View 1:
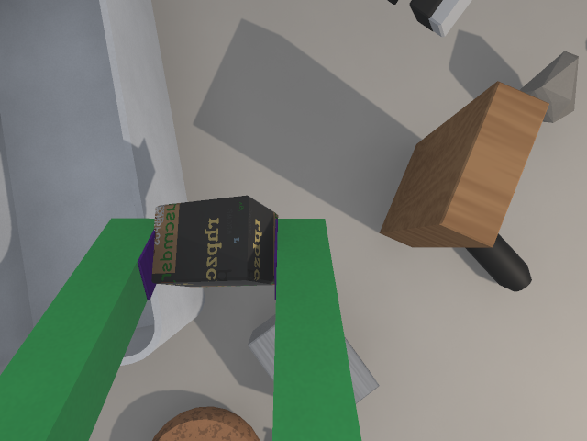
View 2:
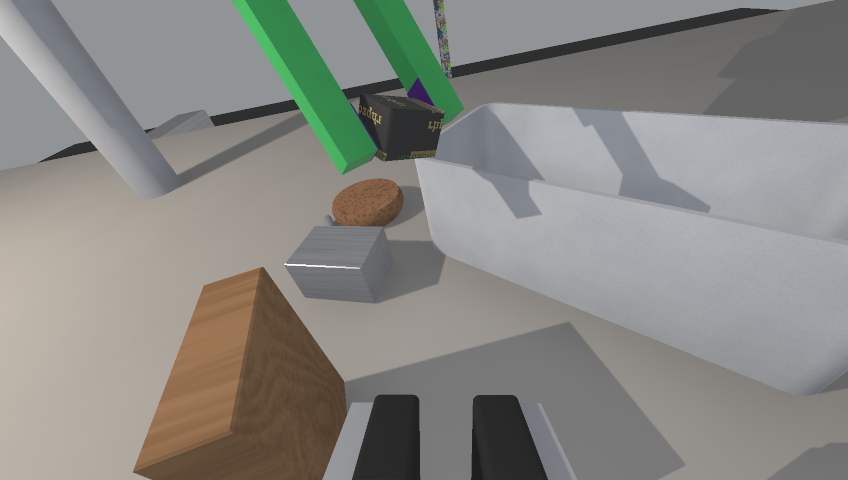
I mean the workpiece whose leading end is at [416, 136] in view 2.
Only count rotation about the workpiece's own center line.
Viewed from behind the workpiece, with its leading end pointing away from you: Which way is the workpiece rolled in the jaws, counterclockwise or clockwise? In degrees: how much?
counterclockwise, 21°
